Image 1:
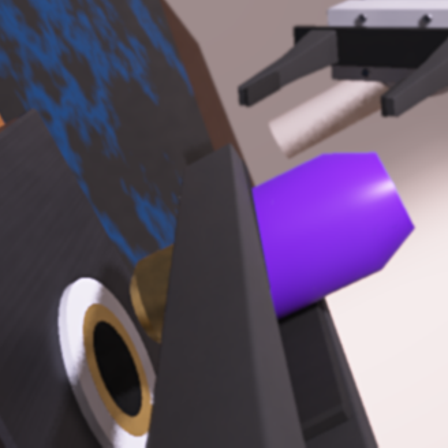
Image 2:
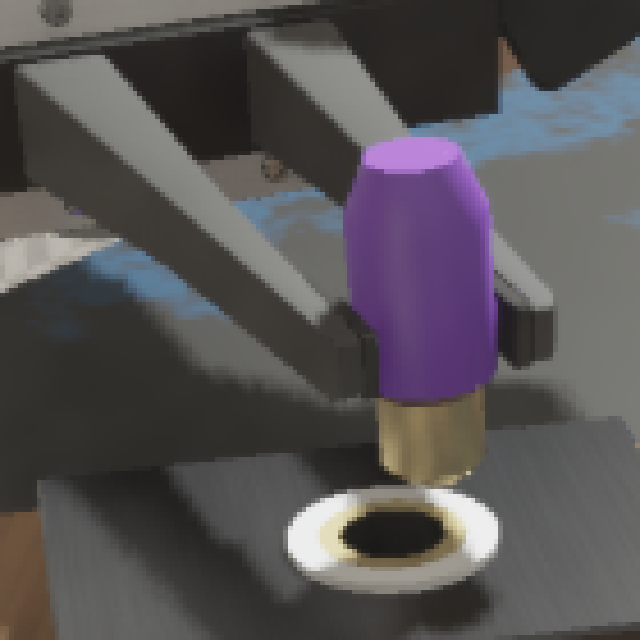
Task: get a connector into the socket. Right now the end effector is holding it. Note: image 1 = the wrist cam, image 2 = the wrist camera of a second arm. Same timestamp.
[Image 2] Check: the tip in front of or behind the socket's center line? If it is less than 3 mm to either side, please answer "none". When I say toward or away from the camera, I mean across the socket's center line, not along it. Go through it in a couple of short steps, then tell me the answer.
Image 2: tip at [434, 469], socket at [392, 533]
Image 1: tip at [145, 309], socket at [117, 367]
Let g be the gap along the axis, d the offset away from image 2's camera, and s the offset to the right in image 2
s ≈ 5.8 mm
In image 2 it looks 8.0 mm out along the axis: 0.89 g + 0.45 d = 8.0
In image 1 it looks 6.9 mm out along the axis: 0.92 g - 0.37 d - 0.08 s = 6.9
Solving: g = 8.4 mm, d = 1.1 mm
Final answer: none
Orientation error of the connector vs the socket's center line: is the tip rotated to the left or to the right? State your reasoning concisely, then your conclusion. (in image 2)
Tip at [434, 469]
30 mm back along its center line: [418, 247]
If it were straight, that would be at [427, 245]
The difference has a component of 9.4 px to the left
At about 8.14 px/mm, that's 9.4 / 8.14 = 1.2 mm
Its tail end leans asin(1.2 / 30) = 2° that way, so its tip points to the right
Final answer: Right
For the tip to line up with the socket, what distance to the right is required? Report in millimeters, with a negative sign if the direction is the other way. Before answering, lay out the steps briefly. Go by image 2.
Tip at [434, 469], socket at [392, 533]
Gap along the axis ≈ 8.4 mm
Pushed straight in, it lands at [436, 527]
Its miss has a component of 43.9 px to the right
Scale that way ≈ 7.55 px/mm
Offset = 43.9 / 7.55 = 5.8 mm
Final answer: -5.8
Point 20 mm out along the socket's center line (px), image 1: [231, 308]
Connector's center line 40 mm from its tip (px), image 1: [385, 194]
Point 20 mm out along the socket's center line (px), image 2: [386, 391]
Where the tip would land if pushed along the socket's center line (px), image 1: [98, 333]
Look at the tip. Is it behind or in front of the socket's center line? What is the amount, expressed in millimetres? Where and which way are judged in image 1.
In front, 2.2 mm
